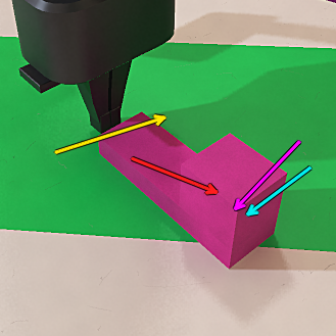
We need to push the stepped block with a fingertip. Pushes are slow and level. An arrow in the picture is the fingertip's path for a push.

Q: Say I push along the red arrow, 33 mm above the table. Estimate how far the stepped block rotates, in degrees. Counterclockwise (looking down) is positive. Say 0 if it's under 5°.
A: 11
